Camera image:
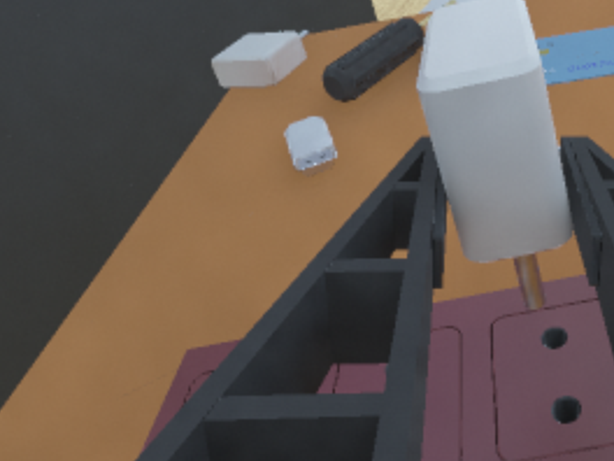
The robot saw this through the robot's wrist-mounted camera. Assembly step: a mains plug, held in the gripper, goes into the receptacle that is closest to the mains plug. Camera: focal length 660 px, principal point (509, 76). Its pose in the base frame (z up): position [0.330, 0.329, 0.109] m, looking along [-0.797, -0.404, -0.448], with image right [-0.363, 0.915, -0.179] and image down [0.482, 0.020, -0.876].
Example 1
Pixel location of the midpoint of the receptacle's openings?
(560, 371)
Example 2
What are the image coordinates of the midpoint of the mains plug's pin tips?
(530, 270)
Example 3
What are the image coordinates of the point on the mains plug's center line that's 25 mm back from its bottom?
(507, 167)
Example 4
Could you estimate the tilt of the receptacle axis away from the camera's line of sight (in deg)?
39
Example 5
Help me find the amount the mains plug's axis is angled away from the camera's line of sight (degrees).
51
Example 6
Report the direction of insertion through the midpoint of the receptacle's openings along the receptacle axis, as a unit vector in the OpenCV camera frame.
[0.18, 0.88, 0.45]
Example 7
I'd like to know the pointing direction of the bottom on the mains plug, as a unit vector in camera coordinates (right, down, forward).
[0.19, 0.90, 0.39]
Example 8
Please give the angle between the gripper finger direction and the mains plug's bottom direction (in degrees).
86
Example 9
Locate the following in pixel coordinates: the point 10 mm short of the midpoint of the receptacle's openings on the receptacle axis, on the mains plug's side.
(553, 340)
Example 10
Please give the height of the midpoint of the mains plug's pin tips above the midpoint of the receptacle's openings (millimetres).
29.5
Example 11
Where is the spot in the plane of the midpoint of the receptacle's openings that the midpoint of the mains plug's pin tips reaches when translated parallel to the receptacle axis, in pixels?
(552, 367)
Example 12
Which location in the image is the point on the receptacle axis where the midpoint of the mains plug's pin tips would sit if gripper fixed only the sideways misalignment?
(539, 273)
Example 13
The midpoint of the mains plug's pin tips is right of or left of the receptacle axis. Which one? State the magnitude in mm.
1.5 mm left
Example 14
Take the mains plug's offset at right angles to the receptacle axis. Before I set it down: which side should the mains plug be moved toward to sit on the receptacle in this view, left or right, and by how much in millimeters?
Right, 1.5 millimeters
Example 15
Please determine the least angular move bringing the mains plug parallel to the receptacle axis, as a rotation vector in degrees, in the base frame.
[-2, 3, 0]
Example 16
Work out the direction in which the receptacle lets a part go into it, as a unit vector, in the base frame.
[0.00, 0.00, -1.00]
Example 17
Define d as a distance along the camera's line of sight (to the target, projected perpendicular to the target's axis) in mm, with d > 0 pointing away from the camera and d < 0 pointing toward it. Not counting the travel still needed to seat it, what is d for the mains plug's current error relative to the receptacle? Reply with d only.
1.4
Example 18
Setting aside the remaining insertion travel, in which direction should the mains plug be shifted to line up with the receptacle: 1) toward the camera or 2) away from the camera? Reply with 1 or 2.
1
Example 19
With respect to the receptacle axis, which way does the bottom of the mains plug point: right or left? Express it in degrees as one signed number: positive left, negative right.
-1
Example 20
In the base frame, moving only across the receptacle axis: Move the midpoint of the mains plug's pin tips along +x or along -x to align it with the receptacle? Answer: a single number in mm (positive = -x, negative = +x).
-0.5
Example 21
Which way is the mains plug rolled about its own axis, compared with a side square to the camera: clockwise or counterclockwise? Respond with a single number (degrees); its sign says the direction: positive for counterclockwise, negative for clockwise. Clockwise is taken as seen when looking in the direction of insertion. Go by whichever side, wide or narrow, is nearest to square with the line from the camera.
-4
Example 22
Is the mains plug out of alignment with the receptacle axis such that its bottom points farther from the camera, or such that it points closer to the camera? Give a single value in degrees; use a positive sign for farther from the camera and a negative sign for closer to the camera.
-4
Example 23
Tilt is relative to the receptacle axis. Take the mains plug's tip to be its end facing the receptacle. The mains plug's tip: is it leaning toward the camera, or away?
toward
